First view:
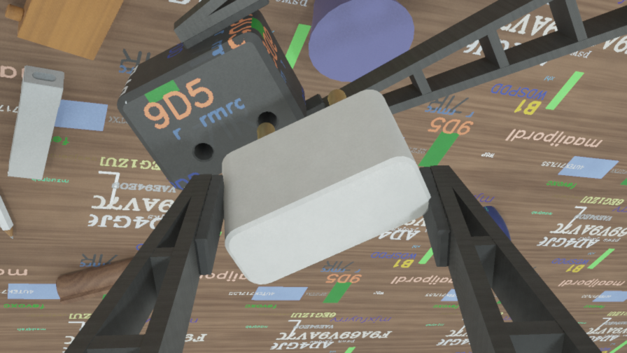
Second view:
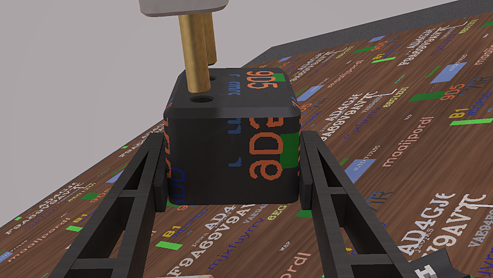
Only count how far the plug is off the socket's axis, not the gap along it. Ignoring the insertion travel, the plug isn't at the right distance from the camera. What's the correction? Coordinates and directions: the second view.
Move it farther from the camera.
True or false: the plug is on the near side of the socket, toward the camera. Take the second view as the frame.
True
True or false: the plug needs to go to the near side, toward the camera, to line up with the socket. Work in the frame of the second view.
False
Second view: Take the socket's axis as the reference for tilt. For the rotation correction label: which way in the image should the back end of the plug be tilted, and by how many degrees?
Right, 5°
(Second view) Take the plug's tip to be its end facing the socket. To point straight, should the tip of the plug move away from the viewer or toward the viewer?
toward
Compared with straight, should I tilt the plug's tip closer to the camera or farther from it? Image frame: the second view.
Closer to the camera.
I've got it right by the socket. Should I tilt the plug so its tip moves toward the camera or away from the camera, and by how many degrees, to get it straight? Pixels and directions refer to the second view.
Tip toward the camera, 3°
